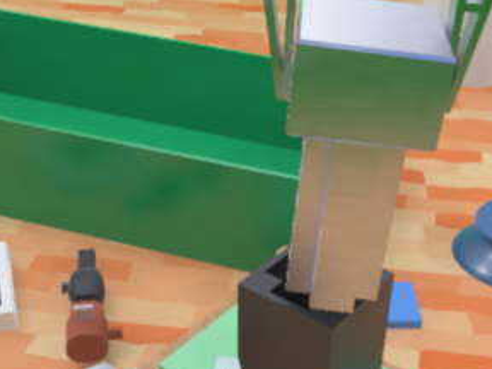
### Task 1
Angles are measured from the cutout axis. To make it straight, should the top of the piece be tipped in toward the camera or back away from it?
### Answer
It should be tipped 2 degrees in toward the camera.
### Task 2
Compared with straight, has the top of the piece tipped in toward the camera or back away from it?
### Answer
It has tipped 2 degrees back away from the camera.
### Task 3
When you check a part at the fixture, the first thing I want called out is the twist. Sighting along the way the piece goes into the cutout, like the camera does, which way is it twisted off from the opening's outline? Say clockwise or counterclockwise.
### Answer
counterclockwise
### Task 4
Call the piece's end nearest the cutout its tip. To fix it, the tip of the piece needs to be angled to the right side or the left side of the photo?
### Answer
It needs to be angled to the right side.
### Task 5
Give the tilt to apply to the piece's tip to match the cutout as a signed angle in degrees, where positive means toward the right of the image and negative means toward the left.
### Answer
+4°
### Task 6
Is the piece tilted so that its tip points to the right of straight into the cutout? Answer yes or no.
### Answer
no
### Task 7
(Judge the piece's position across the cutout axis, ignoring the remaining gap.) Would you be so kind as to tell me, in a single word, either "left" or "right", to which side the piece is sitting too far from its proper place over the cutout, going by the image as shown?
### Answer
right
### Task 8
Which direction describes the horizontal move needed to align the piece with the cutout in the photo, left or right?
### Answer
Left
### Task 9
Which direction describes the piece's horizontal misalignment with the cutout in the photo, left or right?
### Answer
Right
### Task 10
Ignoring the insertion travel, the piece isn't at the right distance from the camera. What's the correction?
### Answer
Move it farther from the camera.
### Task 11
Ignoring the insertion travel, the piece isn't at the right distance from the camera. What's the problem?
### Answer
It's too close to the camera.
